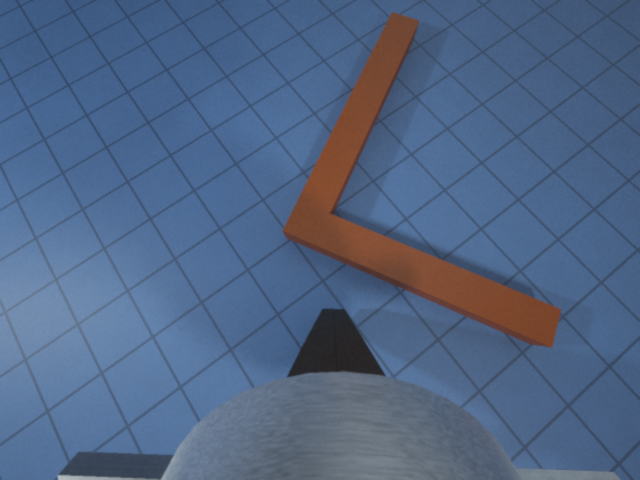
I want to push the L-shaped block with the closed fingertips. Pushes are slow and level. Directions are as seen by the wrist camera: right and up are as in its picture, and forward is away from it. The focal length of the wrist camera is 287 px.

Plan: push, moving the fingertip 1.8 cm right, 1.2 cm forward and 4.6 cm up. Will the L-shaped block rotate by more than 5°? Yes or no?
No

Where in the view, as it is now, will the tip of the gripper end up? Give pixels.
(367, 223)

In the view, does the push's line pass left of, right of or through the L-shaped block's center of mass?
Through it

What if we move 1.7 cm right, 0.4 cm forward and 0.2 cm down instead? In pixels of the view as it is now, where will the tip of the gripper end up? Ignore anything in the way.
(366, 318)

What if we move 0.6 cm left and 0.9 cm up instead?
(321, 299)

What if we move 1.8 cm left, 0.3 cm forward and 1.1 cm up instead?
(296, 293)

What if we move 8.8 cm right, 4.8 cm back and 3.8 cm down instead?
(617, 479)

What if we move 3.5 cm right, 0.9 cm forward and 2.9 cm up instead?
(401, 256)
